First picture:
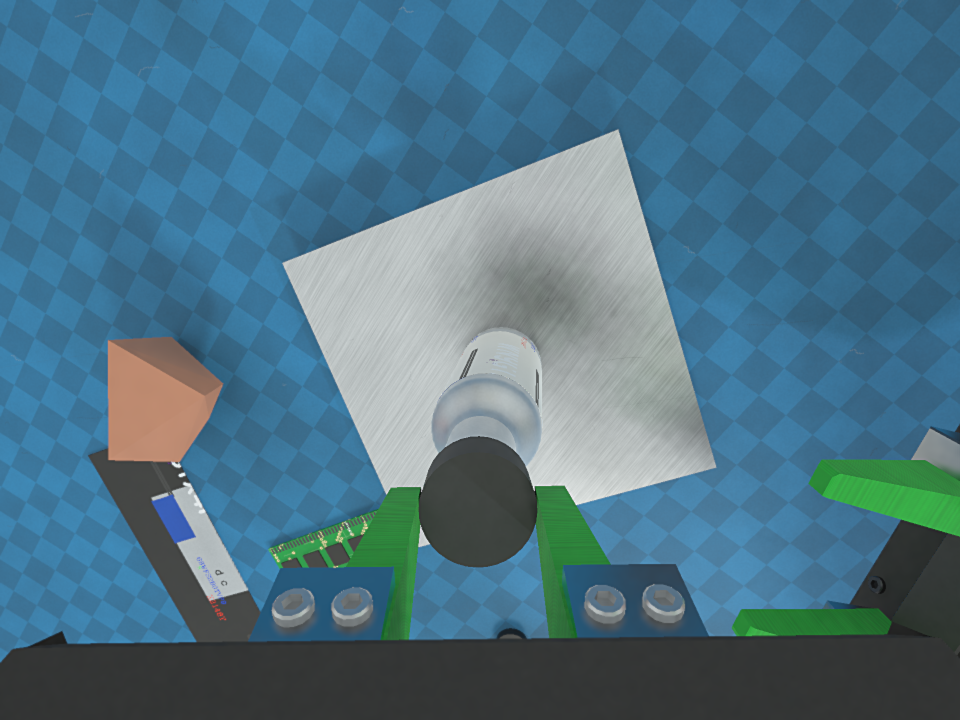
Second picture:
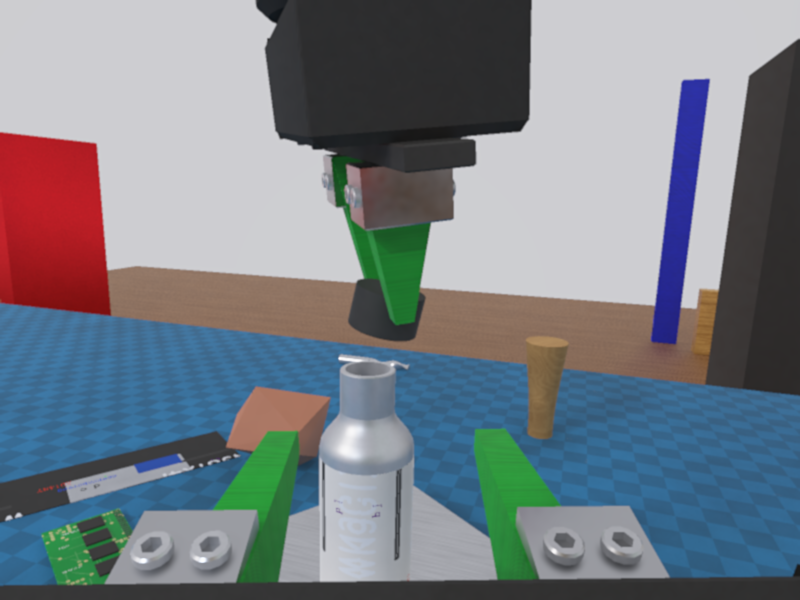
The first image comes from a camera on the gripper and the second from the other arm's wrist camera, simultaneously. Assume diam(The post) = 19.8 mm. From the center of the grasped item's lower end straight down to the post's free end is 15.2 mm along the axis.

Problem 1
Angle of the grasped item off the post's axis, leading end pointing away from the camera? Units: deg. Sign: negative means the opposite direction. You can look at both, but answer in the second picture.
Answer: 4
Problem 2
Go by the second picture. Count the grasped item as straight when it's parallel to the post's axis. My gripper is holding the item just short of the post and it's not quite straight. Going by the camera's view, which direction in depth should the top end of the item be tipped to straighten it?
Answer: Away from the camera
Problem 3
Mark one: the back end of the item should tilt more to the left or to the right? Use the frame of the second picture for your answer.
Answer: left
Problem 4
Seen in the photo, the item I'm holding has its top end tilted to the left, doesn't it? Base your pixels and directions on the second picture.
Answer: No
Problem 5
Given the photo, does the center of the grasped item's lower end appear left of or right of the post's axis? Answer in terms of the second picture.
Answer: Right
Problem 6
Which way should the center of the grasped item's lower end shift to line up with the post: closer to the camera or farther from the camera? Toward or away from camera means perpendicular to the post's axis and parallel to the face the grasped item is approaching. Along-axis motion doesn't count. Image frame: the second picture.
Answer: Farther
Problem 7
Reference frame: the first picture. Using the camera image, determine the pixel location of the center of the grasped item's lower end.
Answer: [477, 487]
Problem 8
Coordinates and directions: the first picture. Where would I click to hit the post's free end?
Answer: [475, 473]
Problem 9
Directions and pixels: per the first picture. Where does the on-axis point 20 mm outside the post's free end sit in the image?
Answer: [465, 514]
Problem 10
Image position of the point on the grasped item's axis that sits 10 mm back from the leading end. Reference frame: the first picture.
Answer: [477, 502]
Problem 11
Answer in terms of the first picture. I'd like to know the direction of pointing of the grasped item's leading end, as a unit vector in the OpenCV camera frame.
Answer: [-0.01, -0.09, 1.00]
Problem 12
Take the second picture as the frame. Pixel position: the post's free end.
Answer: [367, 368]
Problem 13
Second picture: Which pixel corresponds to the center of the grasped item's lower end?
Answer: [381, 328]
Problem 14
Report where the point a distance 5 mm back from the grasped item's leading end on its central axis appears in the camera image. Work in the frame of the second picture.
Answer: [385, 315]
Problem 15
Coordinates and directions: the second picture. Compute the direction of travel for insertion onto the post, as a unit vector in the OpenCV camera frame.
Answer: [-0.02, 0.98, 0.20]
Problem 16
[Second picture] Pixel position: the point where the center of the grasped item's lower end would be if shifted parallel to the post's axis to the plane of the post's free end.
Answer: [381, 369]
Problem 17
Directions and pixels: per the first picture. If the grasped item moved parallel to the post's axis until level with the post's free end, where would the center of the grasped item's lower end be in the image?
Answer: [484, 458]
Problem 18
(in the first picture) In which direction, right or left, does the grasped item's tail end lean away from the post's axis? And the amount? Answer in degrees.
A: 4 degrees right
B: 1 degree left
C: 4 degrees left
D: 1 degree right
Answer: A
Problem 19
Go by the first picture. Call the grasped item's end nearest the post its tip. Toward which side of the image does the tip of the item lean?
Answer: Left
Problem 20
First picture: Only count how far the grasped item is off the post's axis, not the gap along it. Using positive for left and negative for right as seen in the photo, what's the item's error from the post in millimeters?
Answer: -1.4 mm
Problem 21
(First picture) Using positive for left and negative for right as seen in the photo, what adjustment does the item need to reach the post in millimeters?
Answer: +1.4 mm
